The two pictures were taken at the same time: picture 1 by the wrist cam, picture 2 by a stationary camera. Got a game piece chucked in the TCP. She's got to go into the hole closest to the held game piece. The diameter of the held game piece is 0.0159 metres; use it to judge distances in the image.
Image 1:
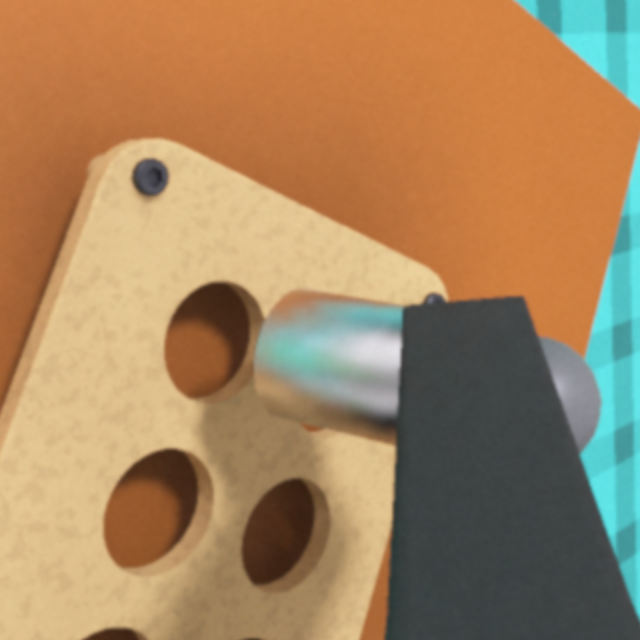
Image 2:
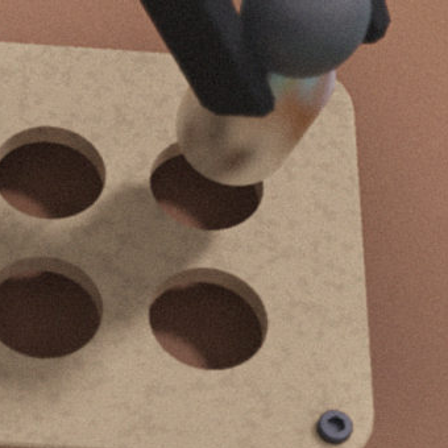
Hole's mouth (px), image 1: [217, 342]
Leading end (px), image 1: [291, 351]
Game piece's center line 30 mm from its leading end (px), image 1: [516, 399]
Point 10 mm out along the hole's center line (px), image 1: [264, 353]
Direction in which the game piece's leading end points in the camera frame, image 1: [-0.86, -0.11, 0.49]
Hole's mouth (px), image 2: [206, 182]
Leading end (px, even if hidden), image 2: [233, 130]
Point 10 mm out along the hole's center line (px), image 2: [220, 138]
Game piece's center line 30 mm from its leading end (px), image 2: [299, 21]
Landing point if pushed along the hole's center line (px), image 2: [214, 190]
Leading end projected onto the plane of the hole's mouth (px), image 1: [226, 336]
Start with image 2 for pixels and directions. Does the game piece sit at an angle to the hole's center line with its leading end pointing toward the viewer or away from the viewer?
Away
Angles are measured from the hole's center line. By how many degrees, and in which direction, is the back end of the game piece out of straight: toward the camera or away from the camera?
14°, toward the camera
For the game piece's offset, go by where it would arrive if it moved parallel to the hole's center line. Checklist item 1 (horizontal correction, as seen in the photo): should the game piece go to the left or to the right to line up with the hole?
Left
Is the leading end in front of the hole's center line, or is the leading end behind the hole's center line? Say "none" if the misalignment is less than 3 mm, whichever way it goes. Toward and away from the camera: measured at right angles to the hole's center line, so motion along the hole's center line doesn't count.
none
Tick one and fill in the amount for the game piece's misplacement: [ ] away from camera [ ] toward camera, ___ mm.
Toward camera, 1 mm
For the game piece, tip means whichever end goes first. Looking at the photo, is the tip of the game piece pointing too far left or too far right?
It's pointing too far left.
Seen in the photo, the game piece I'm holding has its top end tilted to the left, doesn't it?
No
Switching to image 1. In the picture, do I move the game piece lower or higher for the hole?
Move it lower in the picture.
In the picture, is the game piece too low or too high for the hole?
It's too high in the picture.
